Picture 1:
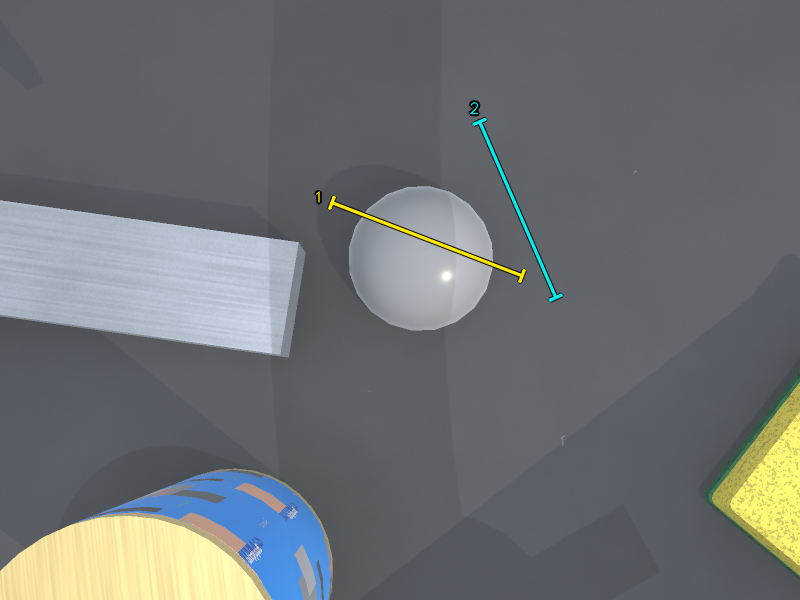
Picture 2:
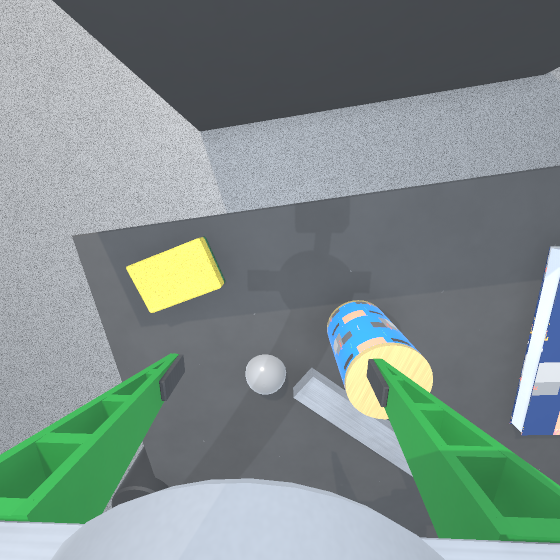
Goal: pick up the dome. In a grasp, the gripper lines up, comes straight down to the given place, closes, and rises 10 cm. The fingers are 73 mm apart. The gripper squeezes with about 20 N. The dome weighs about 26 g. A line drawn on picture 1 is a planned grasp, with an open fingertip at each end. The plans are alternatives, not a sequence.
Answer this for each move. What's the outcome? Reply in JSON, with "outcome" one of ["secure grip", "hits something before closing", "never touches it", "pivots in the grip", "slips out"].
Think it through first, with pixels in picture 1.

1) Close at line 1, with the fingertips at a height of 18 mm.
Open fingertips: (331, 202) and (522, 275)
Way in: clear.
The fingers overlap it by 9 mm from their tips.
They meet a corner or a slope.
That's too steep for friction to hold.
Answer: {"outcome": "slips out"}

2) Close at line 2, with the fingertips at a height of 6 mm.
Open fingertips: (479, 121) and (555, 297)
Way in: clear.
Between the pads: nothing. They close 10 mm to the side of it.
Answer: {"outcome": "never touches it"}
